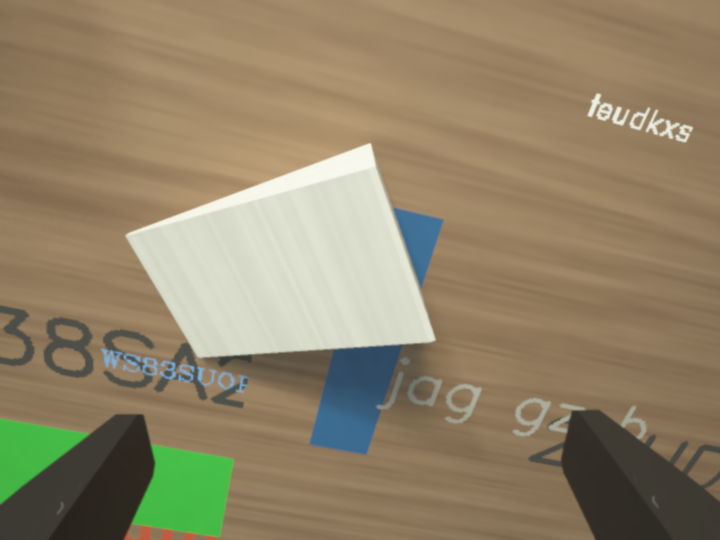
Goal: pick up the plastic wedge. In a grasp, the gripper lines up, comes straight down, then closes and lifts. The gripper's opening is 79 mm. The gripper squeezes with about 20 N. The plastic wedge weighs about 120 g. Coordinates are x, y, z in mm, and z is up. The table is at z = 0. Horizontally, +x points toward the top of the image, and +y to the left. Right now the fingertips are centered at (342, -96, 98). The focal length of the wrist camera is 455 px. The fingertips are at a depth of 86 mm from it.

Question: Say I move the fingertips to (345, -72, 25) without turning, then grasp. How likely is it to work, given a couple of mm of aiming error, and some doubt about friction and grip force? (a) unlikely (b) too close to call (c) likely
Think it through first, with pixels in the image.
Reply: Open fingertips: (165, 271) and (402, 270)
Their height above the table: 25 mm
Way in: a finger hits the plastic wedge at (412, 274).
Answer: a
